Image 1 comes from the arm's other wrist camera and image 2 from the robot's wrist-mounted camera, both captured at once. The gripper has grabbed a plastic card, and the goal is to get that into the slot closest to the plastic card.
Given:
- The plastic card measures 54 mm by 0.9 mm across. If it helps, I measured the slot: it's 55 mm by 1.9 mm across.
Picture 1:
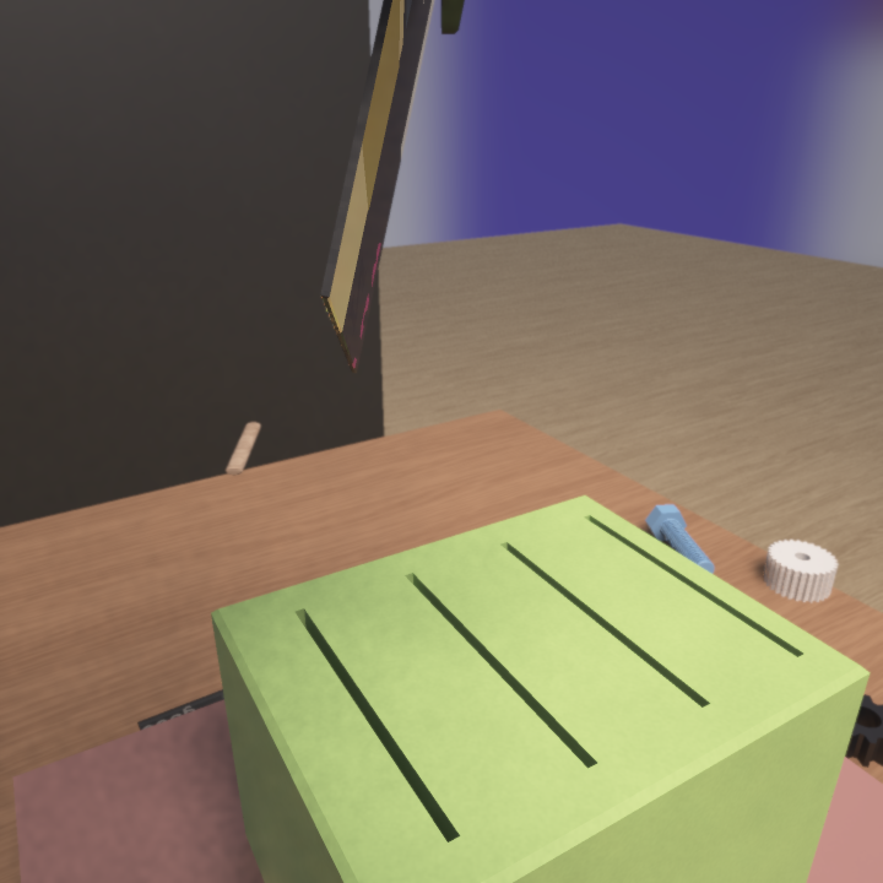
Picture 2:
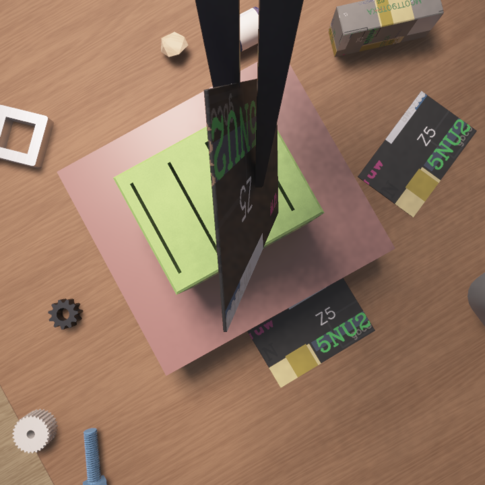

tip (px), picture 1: [343, 345]
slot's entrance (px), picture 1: [362, 703]
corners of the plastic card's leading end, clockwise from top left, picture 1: [321, 300], [330, 302], [356, 372], [350, 371]
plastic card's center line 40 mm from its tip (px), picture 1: [404, 57]
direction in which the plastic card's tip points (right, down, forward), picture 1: [-0.20, 0.98, -0.04]
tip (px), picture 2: [276, 148]
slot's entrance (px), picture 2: [268, 165]
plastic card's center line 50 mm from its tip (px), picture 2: [251, 181]
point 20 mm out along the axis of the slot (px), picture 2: [270, 155]
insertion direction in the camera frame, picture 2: [0.01, 0.04, 1.00]
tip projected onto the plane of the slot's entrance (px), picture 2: [269, 177]
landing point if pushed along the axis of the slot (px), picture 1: [362, 674]
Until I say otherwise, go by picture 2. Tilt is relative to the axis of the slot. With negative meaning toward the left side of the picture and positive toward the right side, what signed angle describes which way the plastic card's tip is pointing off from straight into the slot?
+12°
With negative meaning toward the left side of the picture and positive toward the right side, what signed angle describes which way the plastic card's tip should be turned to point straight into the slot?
-12°
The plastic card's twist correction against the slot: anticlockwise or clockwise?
The twist correction is anticlockwise.
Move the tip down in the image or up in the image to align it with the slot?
up
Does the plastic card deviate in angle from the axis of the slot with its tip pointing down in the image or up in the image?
up
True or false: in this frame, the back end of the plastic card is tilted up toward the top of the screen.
False
